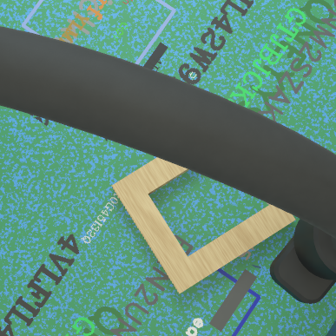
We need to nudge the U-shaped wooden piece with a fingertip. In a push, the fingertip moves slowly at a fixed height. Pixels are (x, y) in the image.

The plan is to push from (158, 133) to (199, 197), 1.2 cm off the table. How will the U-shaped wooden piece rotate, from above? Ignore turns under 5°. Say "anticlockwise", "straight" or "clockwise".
clockwise
